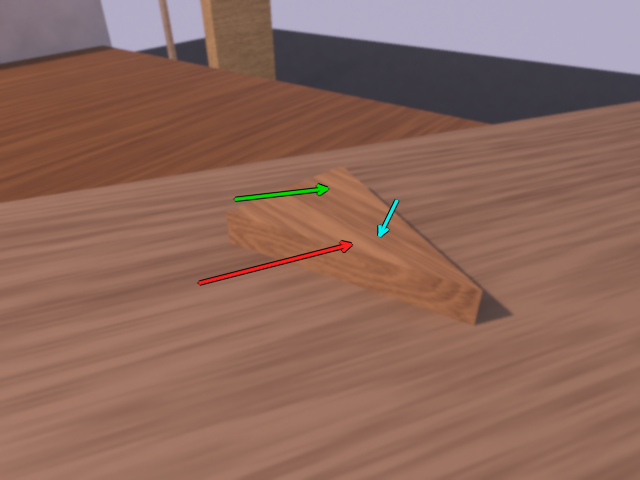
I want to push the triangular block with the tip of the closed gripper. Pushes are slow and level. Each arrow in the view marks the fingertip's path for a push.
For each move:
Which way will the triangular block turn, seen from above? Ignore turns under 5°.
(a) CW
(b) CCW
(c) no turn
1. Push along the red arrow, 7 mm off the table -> b
